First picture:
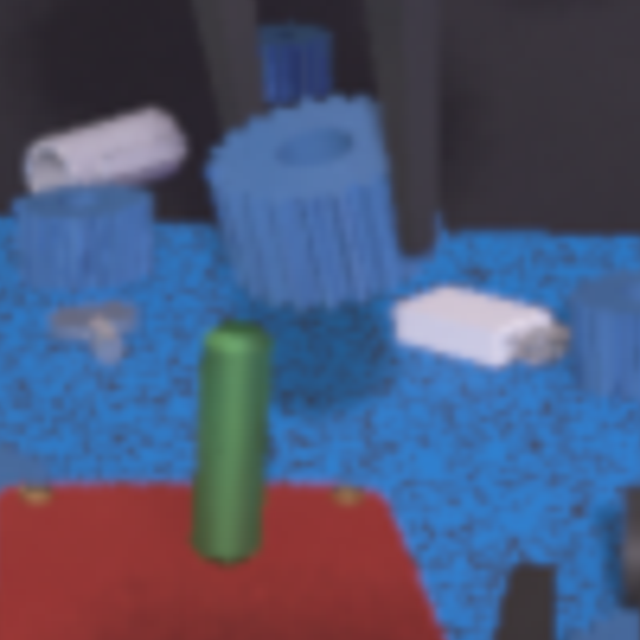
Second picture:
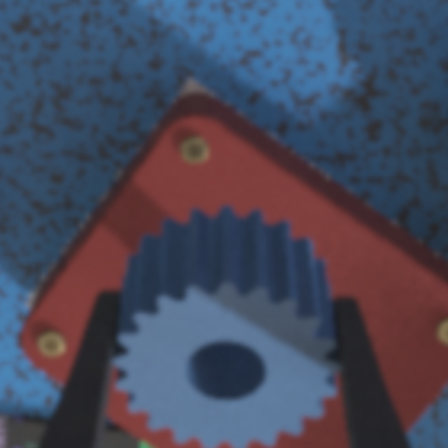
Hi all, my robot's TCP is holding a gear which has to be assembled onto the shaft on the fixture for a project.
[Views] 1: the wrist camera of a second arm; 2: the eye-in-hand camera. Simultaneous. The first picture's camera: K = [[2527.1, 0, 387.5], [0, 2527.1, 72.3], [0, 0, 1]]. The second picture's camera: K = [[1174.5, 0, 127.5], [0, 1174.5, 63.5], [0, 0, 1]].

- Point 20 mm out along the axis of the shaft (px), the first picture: [247, 162]
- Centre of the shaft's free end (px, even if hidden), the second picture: [224, 380]
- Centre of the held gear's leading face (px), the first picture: [337, 251]
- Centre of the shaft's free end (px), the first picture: [238, 328]
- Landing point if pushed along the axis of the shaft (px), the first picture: [333, 306]
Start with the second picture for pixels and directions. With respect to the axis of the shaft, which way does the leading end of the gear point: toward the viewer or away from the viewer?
Toward
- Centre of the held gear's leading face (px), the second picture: [225, 288]
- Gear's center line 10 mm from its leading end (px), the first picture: [321, 179]
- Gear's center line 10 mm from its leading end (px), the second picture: [225, 344]
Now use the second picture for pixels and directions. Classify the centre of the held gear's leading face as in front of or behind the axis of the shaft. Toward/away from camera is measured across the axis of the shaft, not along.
In front
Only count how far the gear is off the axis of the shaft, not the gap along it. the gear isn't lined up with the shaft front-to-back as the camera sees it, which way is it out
forward, toward the camera
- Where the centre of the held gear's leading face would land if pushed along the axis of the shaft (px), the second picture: [225, 269]
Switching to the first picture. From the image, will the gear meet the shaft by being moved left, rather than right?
Yes
